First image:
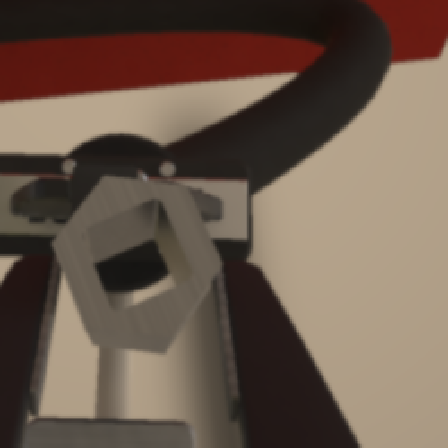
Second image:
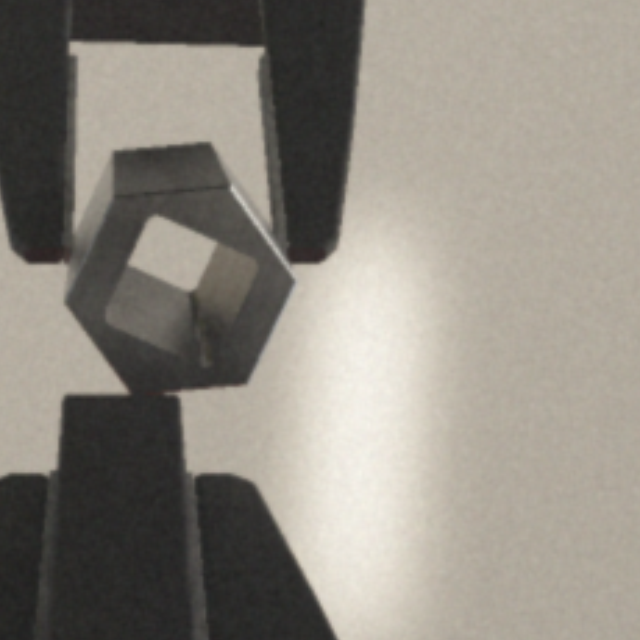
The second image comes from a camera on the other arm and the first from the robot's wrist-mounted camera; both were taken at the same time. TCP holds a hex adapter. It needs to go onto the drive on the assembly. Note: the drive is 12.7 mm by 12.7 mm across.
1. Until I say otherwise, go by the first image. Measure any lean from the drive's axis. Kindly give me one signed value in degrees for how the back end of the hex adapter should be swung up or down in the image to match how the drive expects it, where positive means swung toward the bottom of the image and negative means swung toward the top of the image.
+11.4°
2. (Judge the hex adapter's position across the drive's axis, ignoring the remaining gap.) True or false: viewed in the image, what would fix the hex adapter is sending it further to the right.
False
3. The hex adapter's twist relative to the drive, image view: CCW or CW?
CCW
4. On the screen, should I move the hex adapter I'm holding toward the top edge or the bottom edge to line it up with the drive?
top
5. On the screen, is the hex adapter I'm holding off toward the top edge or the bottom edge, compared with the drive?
bottom
